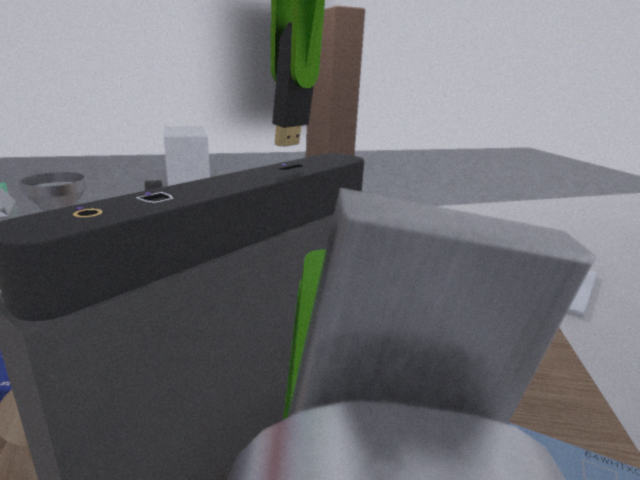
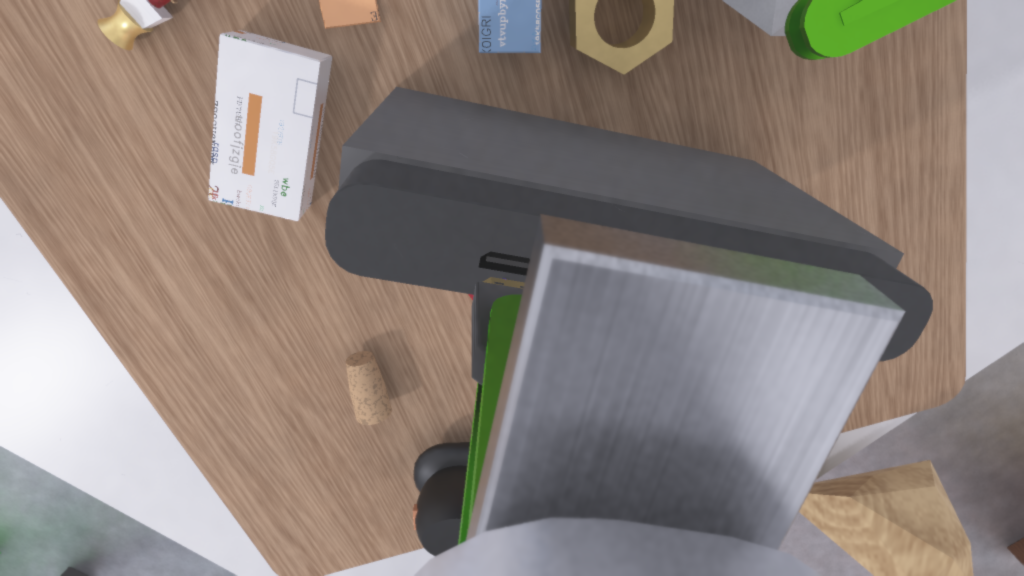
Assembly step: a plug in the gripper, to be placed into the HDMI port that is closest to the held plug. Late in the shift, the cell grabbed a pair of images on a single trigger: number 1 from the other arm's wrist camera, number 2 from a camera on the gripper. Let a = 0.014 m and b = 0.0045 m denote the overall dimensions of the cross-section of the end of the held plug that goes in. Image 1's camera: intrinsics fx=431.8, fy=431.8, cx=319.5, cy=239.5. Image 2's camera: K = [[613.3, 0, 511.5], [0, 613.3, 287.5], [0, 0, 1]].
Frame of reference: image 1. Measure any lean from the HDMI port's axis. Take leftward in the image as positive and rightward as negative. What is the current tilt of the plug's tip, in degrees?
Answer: 6°

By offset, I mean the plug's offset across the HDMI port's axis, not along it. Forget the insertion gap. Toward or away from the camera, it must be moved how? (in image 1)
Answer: Toward the camera

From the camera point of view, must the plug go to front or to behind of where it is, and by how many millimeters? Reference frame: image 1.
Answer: To front, 1.2 mm

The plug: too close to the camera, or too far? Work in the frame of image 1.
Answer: Too far

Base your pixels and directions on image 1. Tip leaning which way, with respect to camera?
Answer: Away from the camera.

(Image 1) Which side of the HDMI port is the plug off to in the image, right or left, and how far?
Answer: Left, 1.9 mm

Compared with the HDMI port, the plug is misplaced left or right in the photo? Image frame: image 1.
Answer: Left
